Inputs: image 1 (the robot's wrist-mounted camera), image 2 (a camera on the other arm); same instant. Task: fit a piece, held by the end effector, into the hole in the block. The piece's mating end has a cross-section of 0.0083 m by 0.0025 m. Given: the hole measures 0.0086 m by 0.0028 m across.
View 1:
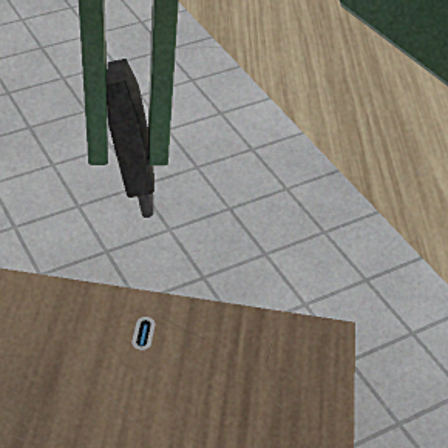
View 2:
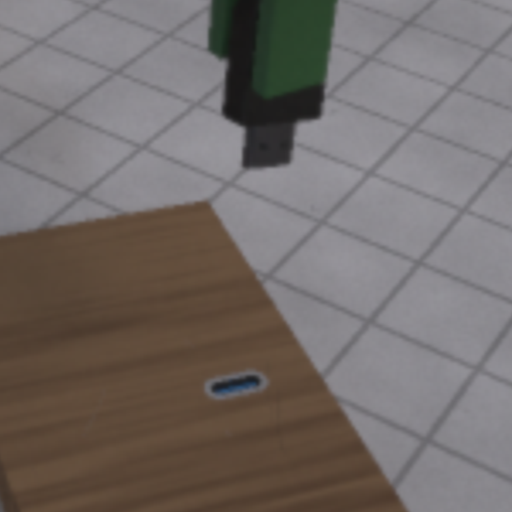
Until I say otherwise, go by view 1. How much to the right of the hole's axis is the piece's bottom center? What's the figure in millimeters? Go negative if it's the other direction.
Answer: 0.0
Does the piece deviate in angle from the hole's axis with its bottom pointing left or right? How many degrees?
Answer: 13° right
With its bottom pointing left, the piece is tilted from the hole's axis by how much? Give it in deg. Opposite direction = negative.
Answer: -13
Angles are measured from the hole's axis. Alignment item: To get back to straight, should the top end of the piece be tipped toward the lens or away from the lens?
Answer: The top end should be tipped 10° toward the lens.
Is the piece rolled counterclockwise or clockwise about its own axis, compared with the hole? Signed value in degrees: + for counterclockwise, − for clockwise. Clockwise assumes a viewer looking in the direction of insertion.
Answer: 11
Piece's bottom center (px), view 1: (148, 206)
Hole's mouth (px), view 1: (143, 333)
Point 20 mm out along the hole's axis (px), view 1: (145, 282)
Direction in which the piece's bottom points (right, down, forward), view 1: [0.21, 0.66, 0.72]
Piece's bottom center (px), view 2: (266, 165)
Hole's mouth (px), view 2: (235, 384)
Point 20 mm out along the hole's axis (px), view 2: (247, 289)
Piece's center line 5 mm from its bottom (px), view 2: (270, 131)
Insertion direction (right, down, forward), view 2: [-0.07, 0.79, 0.61]
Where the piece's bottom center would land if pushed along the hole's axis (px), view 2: (239, 383)
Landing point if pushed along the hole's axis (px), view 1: (143, 330)
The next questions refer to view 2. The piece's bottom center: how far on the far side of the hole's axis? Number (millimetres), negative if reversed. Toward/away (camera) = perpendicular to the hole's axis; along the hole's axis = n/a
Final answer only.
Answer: 0.4
